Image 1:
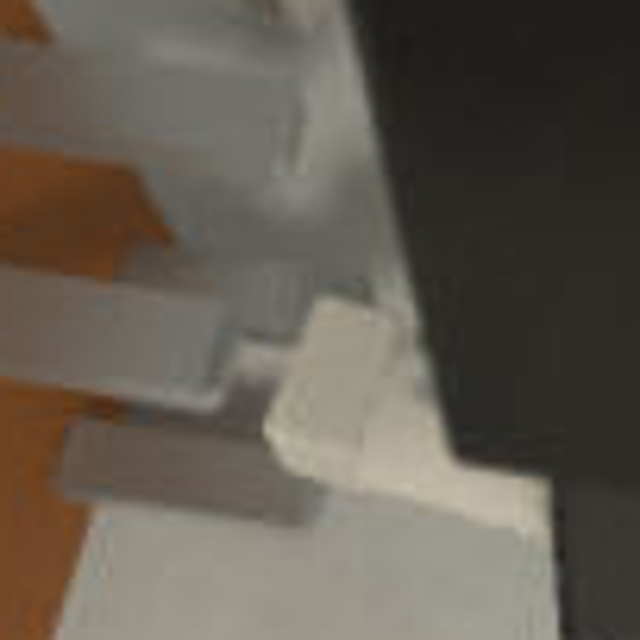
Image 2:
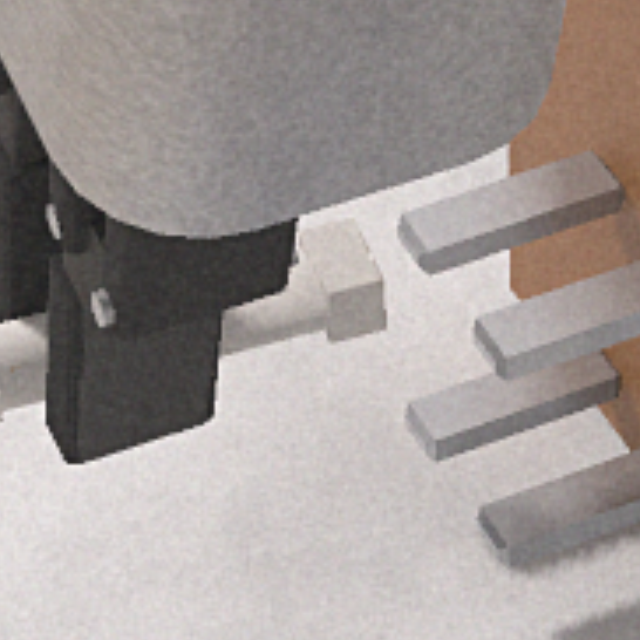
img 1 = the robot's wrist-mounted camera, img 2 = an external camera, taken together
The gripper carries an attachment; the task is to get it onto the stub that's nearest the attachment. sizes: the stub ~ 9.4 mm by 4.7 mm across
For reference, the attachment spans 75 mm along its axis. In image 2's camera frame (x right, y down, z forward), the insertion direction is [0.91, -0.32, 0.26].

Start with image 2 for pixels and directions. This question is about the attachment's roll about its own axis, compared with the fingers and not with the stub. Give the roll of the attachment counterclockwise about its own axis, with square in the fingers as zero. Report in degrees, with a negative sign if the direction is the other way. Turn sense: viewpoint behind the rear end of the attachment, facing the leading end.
11
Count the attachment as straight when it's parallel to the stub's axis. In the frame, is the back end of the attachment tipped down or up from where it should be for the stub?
up
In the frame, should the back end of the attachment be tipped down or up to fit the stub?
down
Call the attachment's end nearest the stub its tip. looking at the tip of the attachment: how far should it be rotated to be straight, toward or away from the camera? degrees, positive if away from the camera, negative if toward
+5°
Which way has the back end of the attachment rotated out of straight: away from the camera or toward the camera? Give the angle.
Away from the camera, 5°
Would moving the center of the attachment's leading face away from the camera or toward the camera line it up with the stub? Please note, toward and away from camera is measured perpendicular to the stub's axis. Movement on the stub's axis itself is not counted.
Toward
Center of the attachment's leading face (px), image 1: (301, 383)
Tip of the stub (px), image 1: (231, 359)
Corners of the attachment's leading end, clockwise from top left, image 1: (318, 289), (339, 342), (285, 472), (259, 428)
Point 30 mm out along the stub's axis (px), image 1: (545, 411)
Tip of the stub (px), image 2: (408, 247)
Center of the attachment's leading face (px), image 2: (369, 272)
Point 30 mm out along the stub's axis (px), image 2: (217, 311)
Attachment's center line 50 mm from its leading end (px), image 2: (36, 358)
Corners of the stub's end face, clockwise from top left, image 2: (397, 226), (418, 255), (419, 267), (398, 238)
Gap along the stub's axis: 6.2 mm
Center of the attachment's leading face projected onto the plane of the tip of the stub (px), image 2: (408, 259)
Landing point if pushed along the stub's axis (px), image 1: (239, 372)
